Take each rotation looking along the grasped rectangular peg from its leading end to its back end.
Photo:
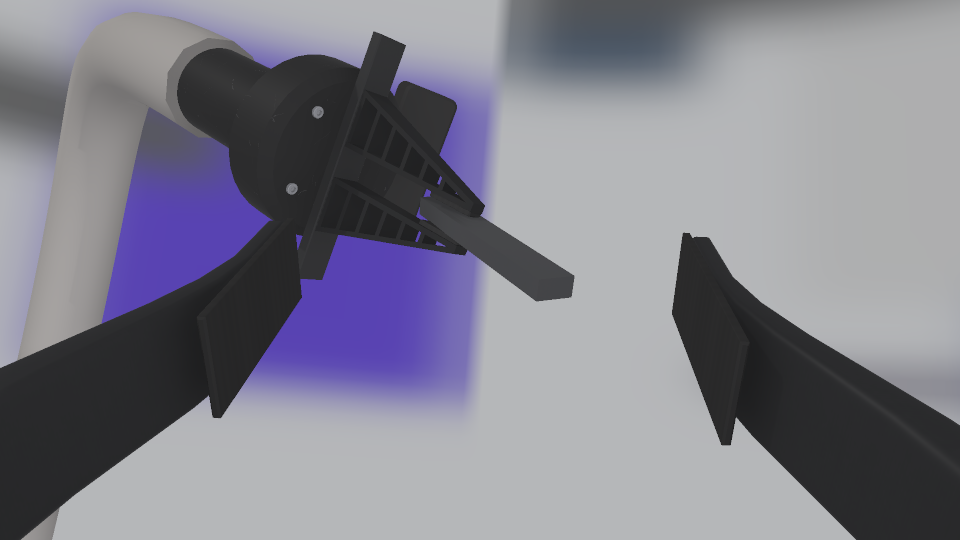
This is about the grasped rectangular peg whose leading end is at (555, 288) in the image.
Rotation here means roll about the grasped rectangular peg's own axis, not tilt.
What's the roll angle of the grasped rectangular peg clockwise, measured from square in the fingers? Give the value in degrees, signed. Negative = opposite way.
-18
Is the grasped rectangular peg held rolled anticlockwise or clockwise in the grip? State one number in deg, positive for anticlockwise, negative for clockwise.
18
